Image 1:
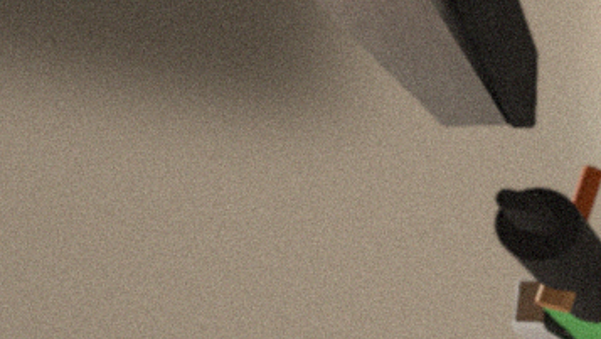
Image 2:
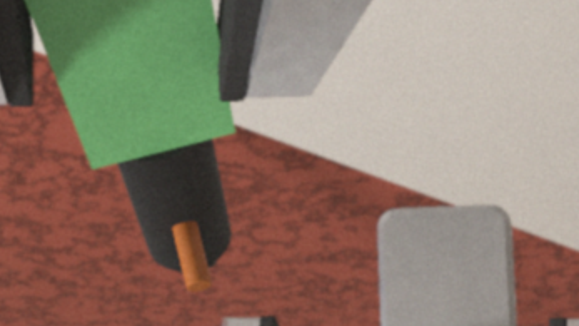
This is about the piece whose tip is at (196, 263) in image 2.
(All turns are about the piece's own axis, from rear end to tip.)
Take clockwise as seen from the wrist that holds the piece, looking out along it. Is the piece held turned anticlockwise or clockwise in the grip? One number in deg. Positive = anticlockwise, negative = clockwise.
10

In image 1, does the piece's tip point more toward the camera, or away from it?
Toward

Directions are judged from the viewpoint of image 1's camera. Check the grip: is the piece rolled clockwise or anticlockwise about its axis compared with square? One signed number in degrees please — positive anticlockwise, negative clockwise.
-10

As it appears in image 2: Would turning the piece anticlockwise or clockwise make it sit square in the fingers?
Clockwise
